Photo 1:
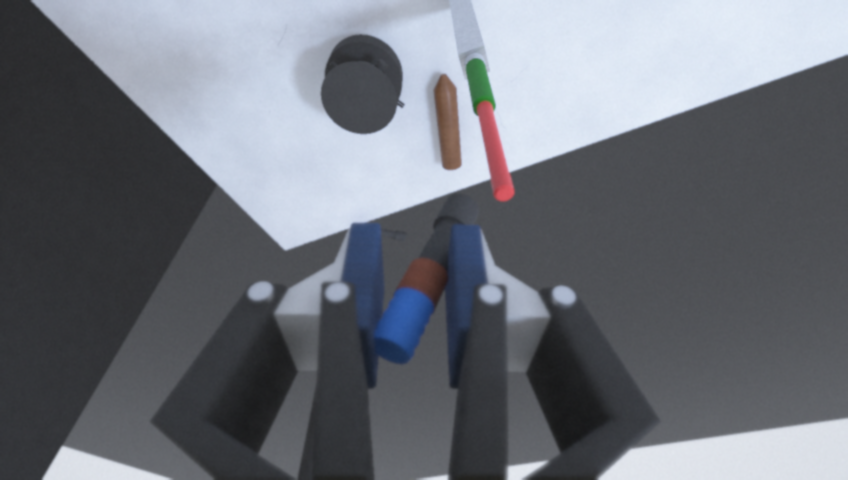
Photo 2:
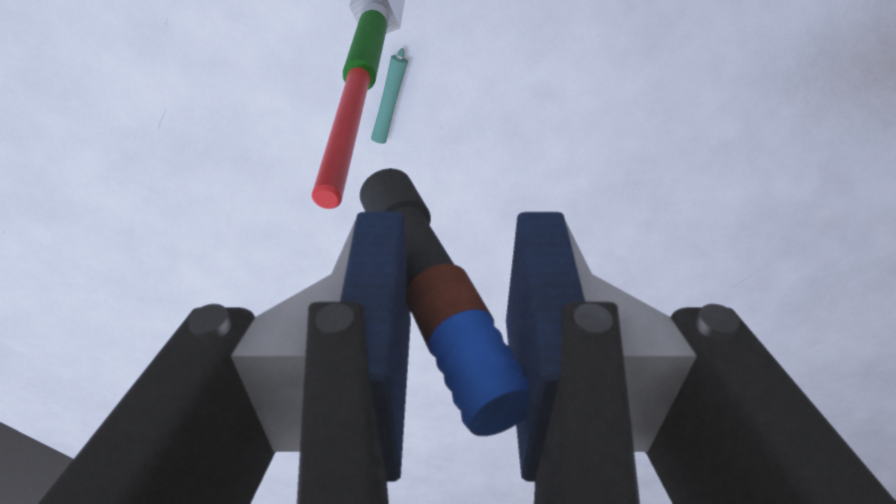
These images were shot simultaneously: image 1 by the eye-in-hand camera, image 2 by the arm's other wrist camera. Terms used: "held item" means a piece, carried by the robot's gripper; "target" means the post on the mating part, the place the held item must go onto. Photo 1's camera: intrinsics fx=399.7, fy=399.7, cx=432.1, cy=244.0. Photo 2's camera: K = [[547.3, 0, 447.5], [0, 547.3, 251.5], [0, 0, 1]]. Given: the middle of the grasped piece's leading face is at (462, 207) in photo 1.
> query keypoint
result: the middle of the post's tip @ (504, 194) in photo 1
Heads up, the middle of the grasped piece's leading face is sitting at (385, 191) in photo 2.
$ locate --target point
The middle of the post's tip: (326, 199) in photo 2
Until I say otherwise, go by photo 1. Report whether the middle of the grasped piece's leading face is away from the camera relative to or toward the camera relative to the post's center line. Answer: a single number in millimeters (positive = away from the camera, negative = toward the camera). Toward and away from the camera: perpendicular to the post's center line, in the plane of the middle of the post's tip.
0.3
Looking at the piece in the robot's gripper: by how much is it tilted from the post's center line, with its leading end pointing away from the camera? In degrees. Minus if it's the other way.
5.5
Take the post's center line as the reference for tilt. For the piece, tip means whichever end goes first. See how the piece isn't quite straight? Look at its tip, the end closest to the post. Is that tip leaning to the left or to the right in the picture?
Right
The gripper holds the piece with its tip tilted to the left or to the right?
The tip is tilted to the right.
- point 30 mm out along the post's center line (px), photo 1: (520, 268)
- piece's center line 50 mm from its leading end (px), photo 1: (395, 339)
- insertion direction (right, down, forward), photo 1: [-0.02, -0.71, 0.70]
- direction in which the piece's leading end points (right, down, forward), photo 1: [0.35, -0.66, 0.66]
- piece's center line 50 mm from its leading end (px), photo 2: (492, 394)
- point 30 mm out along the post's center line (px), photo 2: (296, 310)
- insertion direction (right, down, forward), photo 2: [0.00, -0.68, 0.73]
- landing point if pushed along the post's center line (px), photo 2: (386, 185)
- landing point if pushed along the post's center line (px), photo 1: (461, 203)
